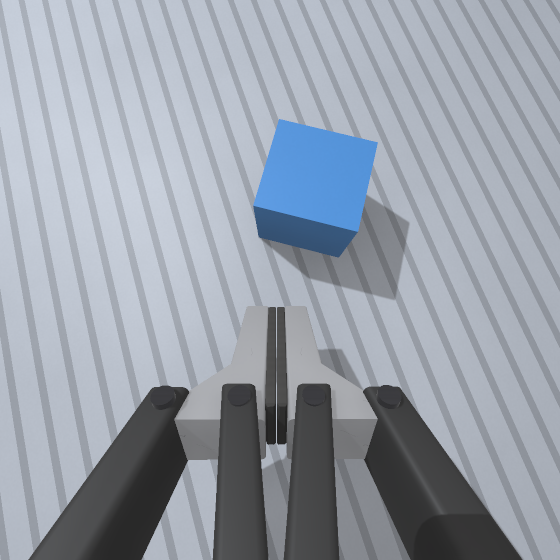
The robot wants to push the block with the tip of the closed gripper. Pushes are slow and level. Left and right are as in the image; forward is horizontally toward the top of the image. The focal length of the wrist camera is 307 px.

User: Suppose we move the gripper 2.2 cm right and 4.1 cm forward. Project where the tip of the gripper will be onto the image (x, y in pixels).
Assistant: (344, 202)

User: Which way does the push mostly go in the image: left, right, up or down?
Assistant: up

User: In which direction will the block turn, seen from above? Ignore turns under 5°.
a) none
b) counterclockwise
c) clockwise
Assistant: b
